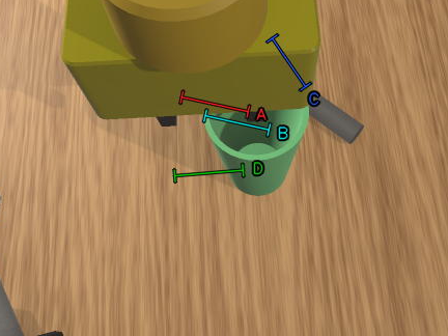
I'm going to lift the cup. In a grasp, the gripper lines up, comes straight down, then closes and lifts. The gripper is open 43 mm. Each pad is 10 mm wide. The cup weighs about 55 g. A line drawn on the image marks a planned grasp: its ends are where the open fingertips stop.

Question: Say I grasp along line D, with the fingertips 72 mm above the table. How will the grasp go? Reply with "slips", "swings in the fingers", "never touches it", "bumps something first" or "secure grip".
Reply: bumps something first
